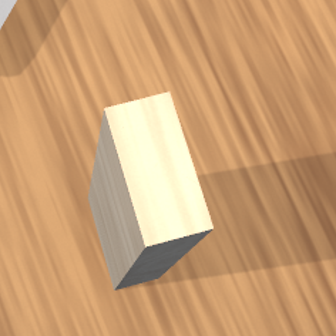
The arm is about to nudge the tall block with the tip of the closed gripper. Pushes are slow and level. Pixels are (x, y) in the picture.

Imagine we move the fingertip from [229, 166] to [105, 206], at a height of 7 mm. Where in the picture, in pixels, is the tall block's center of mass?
[136, 209]

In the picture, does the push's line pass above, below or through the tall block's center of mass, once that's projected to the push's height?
Above it

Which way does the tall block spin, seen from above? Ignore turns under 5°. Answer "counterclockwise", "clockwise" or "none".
counterclockwise
